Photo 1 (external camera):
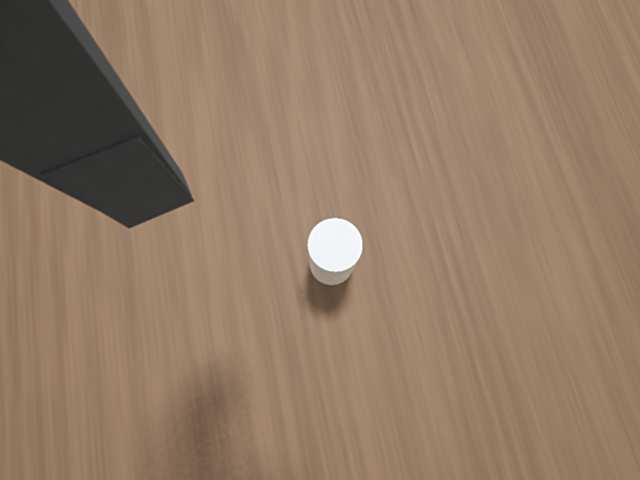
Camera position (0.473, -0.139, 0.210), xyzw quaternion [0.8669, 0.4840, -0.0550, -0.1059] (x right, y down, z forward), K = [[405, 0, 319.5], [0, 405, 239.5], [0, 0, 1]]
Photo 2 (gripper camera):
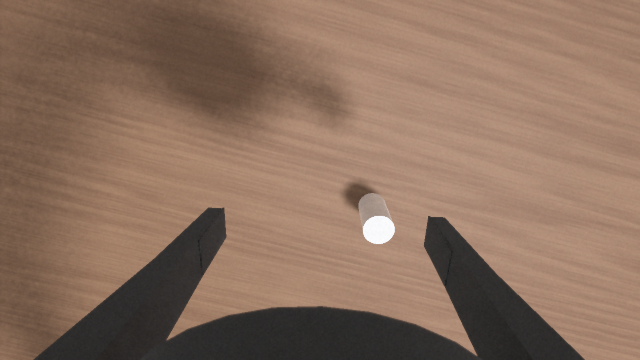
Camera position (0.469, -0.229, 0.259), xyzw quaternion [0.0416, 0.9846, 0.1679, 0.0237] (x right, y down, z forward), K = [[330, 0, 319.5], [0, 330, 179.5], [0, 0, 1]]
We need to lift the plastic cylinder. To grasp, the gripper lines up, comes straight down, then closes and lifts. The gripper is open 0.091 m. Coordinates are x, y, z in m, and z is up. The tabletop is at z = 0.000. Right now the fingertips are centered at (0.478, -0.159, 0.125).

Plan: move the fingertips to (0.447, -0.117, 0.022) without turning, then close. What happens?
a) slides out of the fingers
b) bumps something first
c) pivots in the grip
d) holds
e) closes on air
d

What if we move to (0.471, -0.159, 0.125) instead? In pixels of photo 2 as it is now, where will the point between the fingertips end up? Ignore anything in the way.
(341, 226)

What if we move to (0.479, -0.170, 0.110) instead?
(320, 193)
